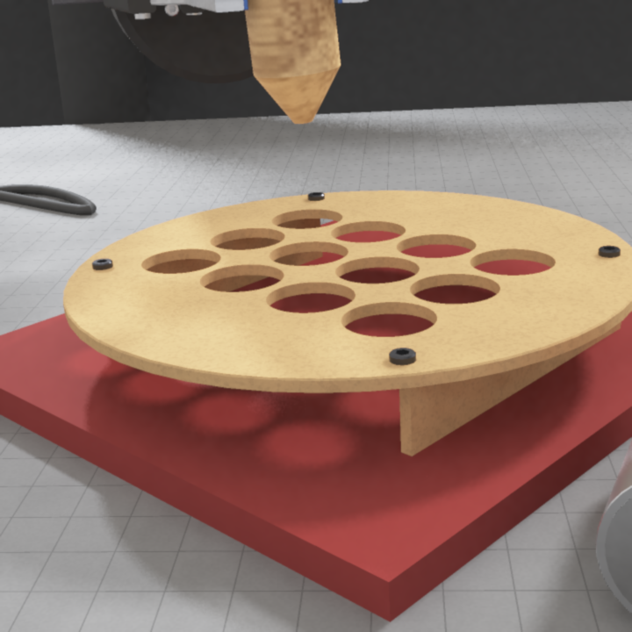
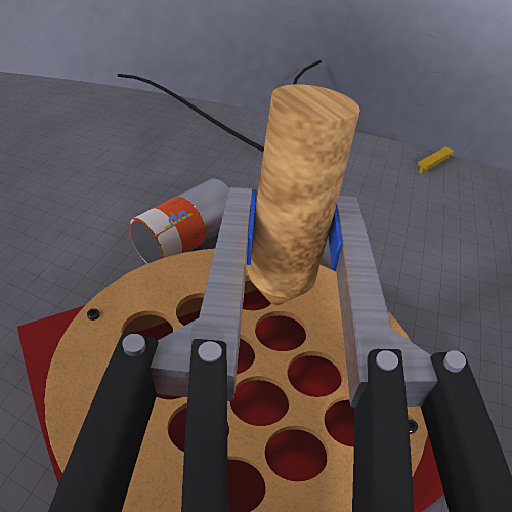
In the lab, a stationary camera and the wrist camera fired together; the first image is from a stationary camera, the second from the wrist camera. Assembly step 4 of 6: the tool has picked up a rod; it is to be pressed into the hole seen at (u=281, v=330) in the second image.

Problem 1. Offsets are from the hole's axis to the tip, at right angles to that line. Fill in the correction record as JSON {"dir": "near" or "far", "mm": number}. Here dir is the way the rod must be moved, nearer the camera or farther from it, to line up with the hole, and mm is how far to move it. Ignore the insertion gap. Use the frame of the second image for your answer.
{"dir": "far", "mm": 20.7}

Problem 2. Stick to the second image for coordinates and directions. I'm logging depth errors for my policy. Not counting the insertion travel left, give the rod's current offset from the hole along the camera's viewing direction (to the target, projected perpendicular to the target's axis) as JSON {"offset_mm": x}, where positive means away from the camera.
{"offset_mm": -20.7}

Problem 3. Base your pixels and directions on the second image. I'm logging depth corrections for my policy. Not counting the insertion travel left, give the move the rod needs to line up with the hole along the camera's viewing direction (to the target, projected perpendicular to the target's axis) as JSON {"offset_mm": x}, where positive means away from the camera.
{"offset_mm": 20.7}

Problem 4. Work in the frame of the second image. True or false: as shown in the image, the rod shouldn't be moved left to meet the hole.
True

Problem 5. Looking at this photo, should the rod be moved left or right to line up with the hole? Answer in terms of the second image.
It should be moved right.

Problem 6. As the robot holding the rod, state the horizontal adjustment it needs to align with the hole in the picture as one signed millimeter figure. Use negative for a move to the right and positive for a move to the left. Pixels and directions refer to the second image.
-3.4 mm

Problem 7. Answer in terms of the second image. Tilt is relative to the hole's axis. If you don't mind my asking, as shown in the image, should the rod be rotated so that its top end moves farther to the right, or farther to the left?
Its top end should move 3.4° farther to the left.

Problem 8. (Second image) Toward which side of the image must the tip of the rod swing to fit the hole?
Right

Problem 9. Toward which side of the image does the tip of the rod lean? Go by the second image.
Left
